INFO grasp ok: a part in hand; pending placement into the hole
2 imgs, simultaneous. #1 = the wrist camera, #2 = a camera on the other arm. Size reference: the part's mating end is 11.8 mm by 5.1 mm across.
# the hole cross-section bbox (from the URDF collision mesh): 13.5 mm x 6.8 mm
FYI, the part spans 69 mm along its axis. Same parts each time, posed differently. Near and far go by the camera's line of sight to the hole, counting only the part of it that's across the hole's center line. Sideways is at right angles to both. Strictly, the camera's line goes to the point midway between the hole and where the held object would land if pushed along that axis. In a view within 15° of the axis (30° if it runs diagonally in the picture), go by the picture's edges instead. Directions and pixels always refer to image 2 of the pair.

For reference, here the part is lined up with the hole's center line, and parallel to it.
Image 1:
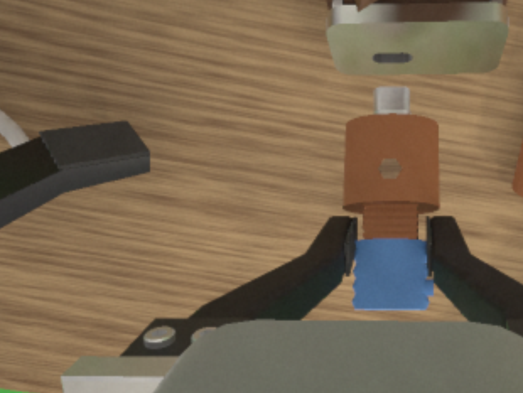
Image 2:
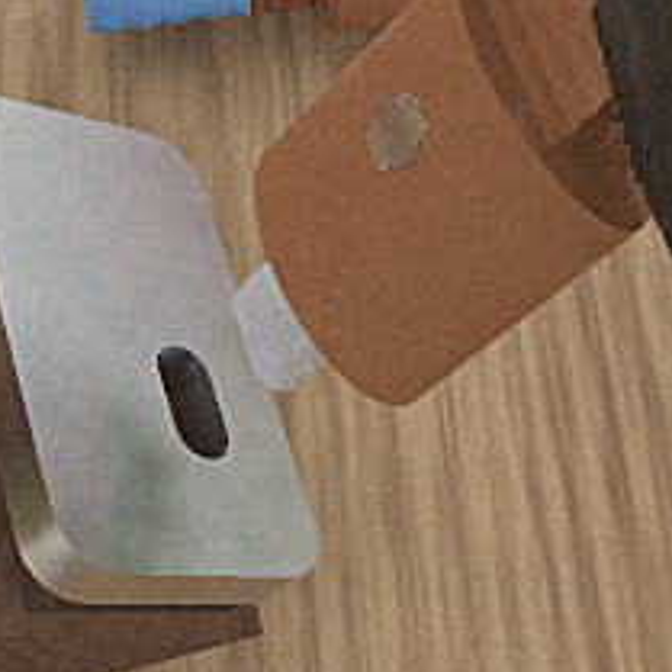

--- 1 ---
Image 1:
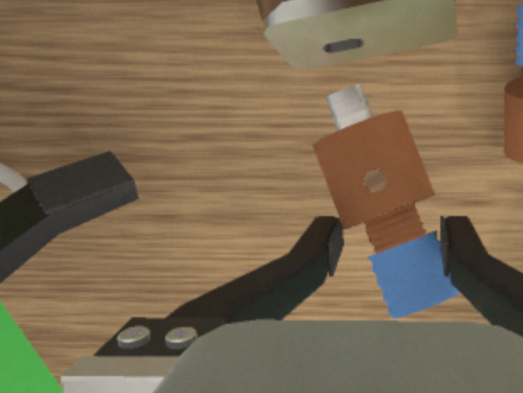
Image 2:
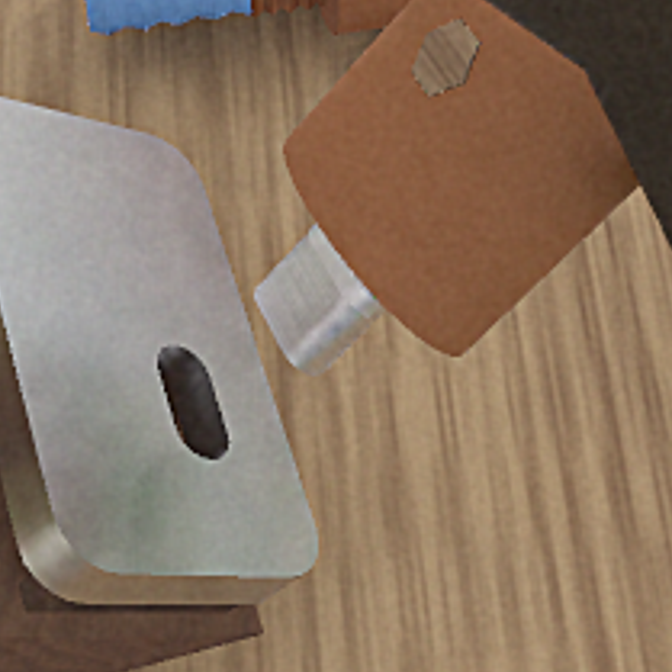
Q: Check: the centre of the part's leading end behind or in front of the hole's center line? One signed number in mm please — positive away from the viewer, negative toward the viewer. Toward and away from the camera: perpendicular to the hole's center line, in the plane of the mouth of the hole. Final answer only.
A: -1
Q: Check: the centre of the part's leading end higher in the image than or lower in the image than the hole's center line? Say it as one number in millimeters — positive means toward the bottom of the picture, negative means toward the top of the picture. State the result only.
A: 1
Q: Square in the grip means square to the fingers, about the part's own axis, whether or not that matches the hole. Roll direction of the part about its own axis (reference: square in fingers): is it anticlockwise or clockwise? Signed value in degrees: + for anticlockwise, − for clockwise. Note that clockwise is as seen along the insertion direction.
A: 1

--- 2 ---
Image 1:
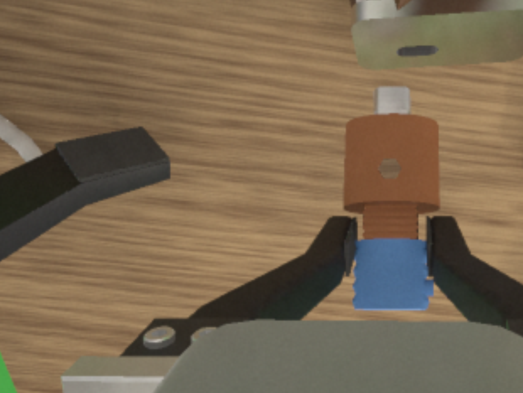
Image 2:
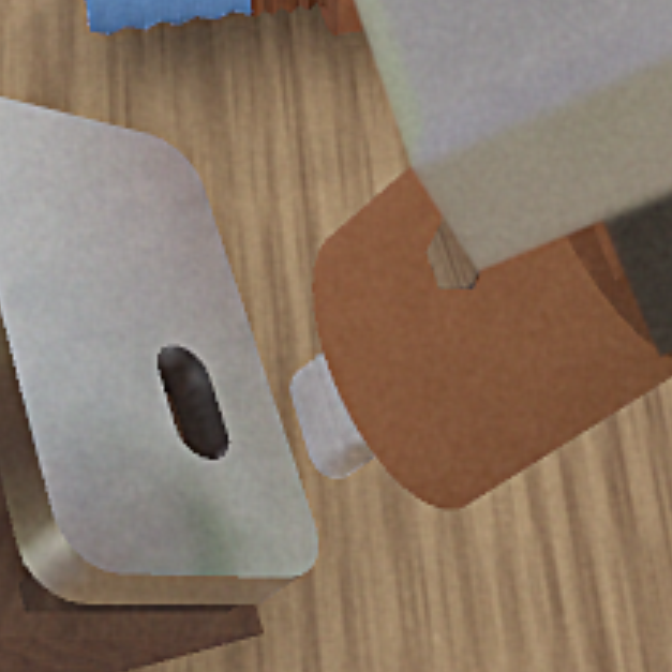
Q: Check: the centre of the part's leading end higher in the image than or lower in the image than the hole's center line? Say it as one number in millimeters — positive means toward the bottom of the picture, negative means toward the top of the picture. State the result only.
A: 10
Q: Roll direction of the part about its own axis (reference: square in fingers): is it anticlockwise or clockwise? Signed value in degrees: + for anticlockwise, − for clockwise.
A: 1

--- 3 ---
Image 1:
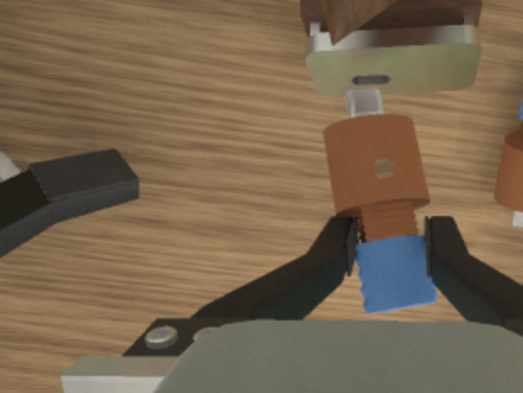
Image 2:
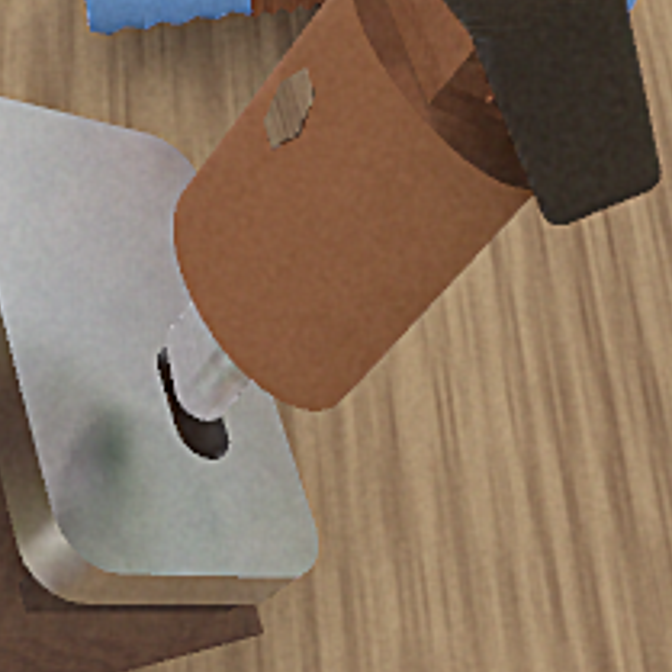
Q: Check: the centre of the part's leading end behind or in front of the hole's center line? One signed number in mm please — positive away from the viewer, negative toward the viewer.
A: -7
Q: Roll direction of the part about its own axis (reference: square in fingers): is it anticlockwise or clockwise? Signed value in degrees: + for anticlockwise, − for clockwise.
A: -14

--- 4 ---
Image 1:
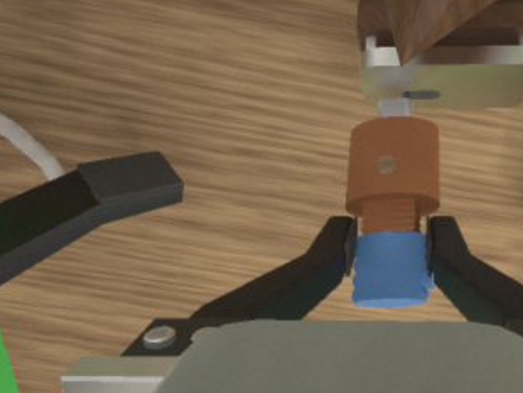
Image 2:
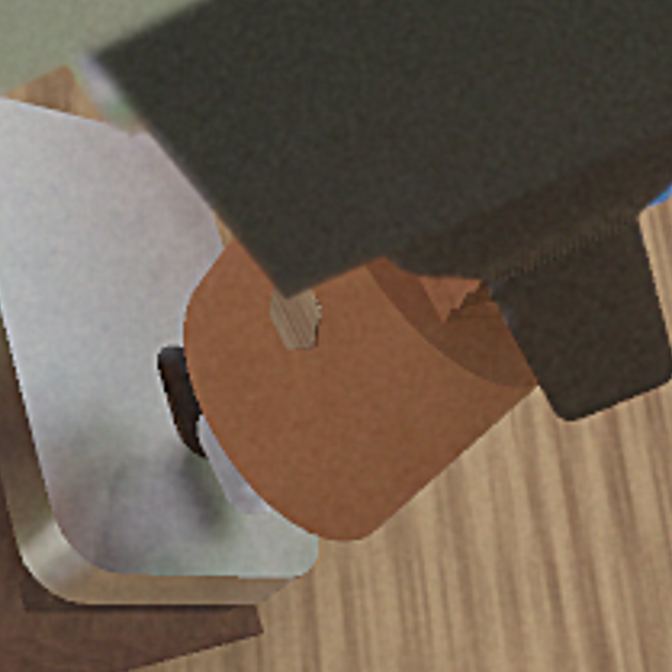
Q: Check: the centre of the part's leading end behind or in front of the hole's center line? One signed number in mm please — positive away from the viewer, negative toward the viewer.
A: -5
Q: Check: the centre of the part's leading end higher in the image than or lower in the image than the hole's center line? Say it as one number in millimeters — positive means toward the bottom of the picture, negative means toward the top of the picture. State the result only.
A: 7
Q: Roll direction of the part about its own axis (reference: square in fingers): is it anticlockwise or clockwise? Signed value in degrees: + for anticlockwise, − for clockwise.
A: 10

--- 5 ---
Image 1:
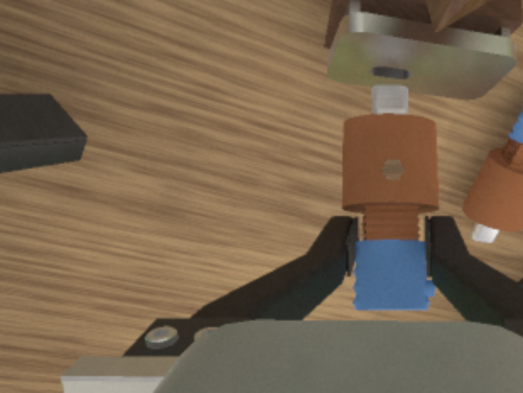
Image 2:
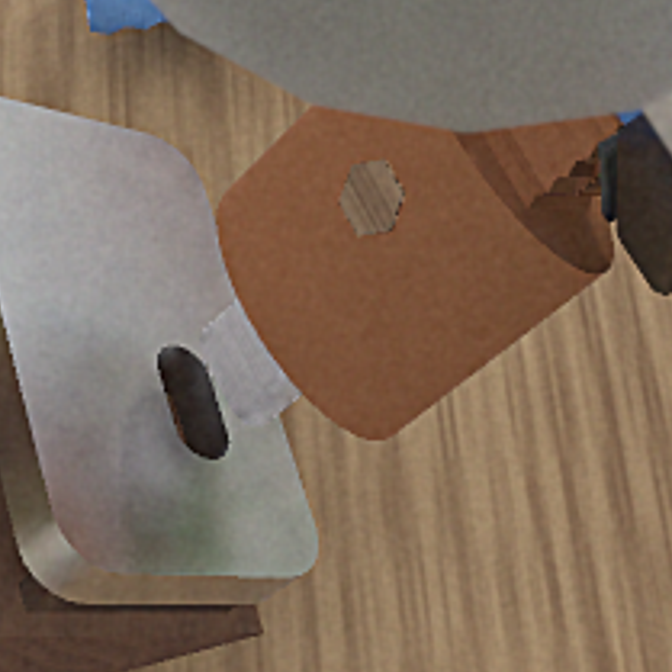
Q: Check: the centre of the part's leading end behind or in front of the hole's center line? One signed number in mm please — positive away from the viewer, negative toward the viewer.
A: 1
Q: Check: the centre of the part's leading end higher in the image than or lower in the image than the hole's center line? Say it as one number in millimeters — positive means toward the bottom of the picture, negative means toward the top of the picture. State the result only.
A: 1
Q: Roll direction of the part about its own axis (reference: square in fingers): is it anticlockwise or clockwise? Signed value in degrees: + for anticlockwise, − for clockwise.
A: -7
